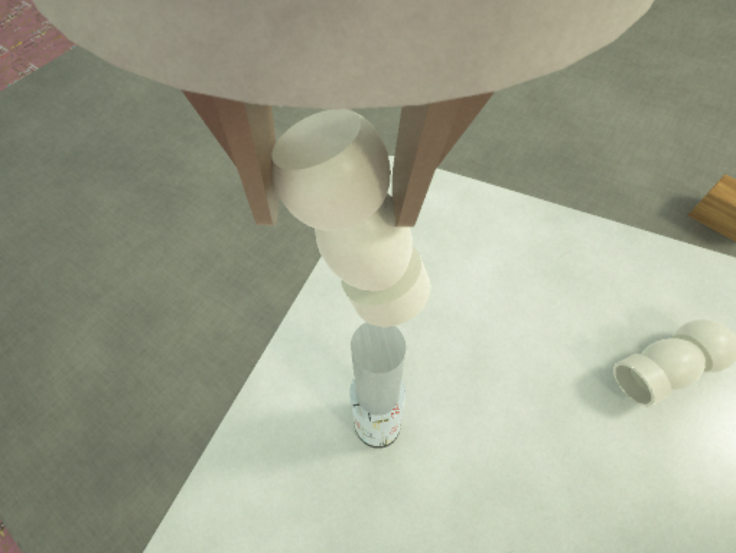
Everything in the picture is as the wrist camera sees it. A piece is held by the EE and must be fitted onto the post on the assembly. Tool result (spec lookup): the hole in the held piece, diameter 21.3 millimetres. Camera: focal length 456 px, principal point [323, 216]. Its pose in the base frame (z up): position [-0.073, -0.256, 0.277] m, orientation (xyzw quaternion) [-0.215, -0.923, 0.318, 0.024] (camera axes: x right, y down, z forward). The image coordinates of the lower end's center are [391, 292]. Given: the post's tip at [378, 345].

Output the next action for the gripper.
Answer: Tilt the piece's back end 18° right and 9° to the near side, pivoting on its lower end. Move the piece 3.6 mm left and 4.9 mm to the near side. Then push it straight on.
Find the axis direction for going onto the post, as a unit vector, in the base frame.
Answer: [0.00, 0.00, -1.00]
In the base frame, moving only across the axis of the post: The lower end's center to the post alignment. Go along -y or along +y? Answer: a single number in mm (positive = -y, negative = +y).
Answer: -2.4
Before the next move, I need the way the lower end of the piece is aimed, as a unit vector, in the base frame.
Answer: [-0.19, 0.28, -0.94]
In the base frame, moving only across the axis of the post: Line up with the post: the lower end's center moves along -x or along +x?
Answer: +x
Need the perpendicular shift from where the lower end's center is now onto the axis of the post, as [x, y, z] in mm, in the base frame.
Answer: [5.6, 2.4, 0.0]
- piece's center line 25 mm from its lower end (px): [364, 239]
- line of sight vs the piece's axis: 39°
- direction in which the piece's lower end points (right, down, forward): [0.38, 0.69, 0.62]
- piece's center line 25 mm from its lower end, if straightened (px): [393, 248]
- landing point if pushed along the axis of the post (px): [388, 333]
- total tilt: 20°
